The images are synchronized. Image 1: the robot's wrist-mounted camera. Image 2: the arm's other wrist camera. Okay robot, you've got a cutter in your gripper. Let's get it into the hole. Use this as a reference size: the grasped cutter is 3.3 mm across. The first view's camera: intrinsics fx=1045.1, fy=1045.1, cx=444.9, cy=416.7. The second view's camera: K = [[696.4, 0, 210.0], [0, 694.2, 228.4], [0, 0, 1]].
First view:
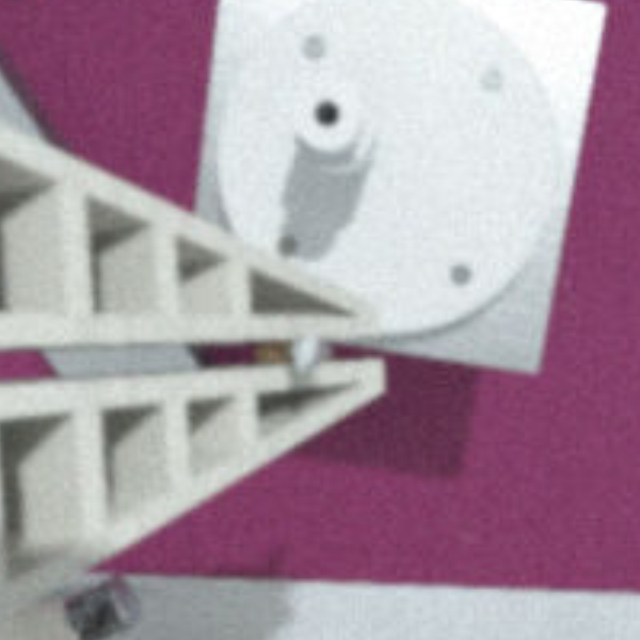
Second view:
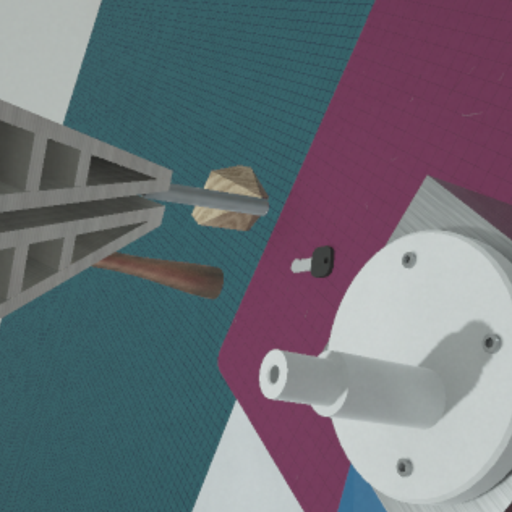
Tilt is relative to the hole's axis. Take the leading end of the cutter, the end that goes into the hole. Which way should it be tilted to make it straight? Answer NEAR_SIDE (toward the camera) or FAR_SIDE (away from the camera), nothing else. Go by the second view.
FAR_SIDE
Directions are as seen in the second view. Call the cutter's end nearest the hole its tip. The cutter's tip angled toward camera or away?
toward
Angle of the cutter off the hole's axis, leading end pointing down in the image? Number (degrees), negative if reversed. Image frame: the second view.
-6
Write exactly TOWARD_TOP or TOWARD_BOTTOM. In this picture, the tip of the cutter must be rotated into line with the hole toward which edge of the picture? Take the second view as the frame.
TOWARD_BOTTOM
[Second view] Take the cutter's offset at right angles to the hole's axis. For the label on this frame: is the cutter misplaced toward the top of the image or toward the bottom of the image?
Top
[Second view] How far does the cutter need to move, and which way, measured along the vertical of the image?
31.7 mm toward the bottom
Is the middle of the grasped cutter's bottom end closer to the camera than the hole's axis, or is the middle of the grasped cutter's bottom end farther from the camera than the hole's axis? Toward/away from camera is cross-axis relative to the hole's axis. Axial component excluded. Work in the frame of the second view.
closer
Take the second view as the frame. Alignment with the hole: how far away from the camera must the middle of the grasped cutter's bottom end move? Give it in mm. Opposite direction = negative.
11.8
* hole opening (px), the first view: (327, 113)
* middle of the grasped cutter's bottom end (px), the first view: (318, 351)
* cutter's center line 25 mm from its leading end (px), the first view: (314, 351)
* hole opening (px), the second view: (273, 374)
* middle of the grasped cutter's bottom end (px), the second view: (265, 207)
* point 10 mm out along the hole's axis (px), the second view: (232, 367)
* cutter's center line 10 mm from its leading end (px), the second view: (216, 199)
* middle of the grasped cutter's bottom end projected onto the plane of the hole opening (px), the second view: (338, 228)
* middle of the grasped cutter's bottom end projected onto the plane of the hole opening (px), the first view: (326, 337)
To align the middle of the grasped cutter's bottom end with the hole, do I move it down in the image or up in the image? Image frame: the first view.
up
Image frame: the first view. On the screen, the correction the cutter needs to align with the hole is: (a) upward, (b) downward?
(a) upward
